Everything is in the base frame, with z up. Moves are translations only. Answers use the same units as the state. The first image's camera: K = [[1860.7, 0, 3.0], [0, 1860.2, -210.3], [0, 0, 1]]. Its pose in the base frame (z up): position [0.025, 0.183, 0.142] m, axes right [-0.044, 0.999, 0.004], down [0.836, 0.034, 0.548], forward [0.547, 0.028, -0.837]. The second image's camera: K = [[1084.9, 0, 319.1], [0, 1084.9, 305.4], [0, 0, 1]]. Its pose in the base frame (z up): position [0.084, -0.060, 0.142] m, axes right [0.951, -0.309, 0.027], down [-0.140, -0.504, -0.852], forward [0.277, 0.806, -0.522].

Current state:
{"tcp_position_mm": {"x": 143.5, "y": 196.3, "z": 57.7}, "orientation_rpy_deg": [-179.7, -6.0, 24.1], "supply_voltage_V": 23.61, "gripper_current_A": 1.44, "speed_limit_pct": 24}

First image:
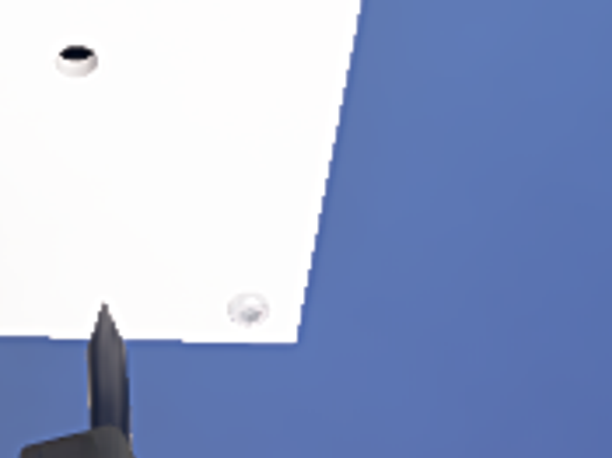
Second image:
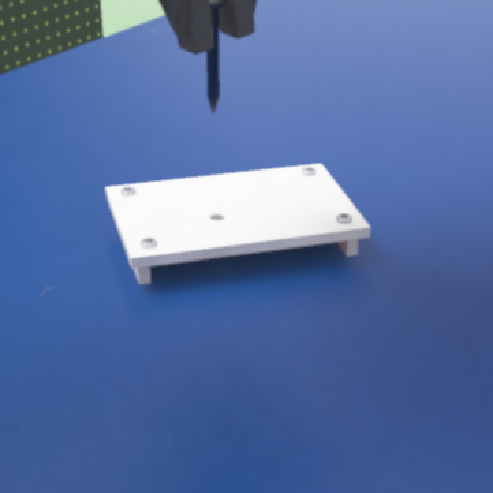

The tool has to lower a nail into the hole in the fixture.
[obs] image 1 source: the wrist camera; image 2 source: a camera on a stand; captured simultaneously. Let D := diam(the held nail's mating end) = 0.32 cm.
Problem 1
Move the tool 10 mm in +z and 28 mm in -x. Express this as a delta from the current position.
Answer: {"x": -28.0, "y": 0.0, "z": 10.0}
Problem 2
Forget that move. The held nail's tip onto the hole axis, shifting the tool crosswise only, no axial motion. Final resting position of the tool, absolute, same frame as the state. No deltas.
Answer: {"x": 143.6, "y": 195.2, "z": 57.7}
